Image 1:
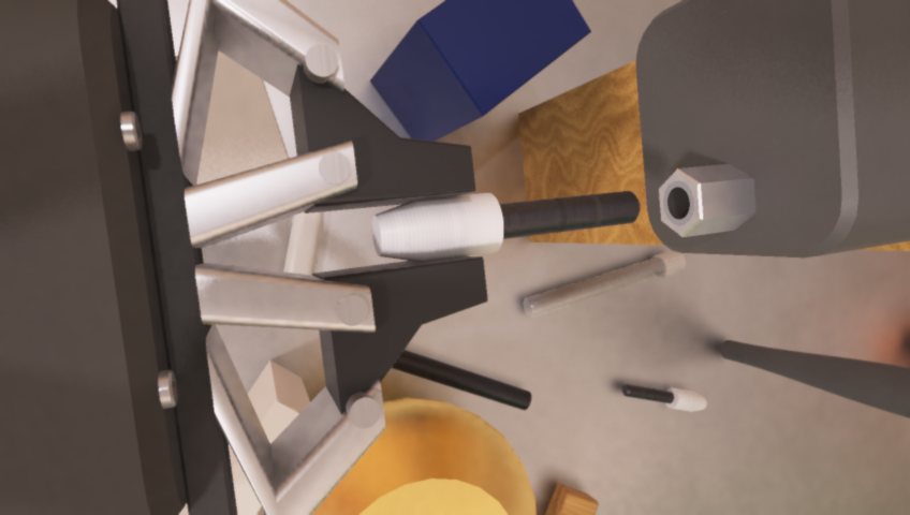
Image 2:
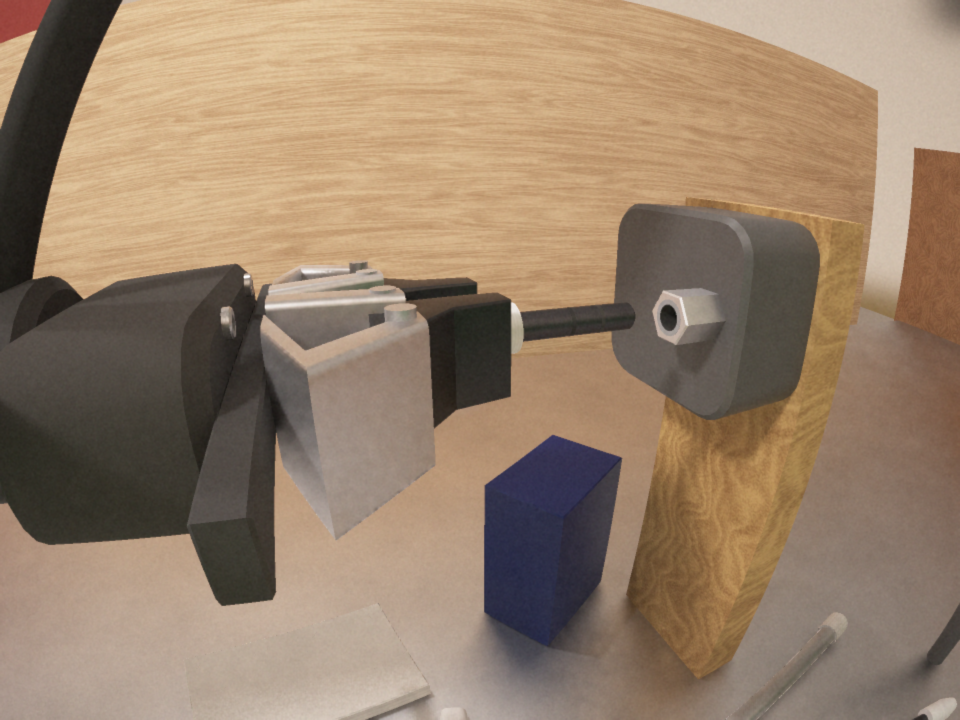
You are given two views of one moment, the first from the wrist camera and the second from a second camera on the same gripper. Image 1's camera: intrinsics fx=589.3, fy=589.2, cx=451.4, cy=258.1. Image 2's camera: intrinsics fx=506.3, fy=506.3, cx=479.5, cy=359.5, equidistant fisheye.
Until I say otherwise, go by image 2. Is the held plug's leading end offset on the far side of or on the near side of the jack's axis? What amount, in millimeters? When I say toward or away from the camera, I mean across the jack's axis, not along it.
near side, 0.1 mm
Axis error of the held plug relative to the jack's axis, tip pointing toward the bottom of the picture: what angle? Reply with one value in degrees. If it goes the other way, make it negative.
0.0
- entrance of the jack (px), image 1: (678, 203)
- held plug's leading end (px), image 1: (632, 206)
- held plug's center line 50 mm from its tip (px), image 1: (380, 235)
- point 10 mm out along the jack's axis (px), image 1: (637, 208)
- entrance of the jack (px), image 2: (668, 317)
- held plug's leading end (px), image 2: (629, 315)
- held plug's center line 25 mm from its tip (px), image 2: (534, 325)
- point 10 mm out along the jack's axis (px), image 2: (636, 321)
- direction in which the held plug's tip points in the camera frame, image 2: [0.94, -0.12, 0.32]
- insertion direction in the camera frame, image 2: [0.94, -0.12, 0.32]
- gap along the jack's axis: 12.0 mm
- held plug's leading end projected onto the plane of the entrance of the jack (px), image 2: (668, 311)
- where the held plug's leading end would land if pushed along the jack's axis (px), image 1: (683, 201)
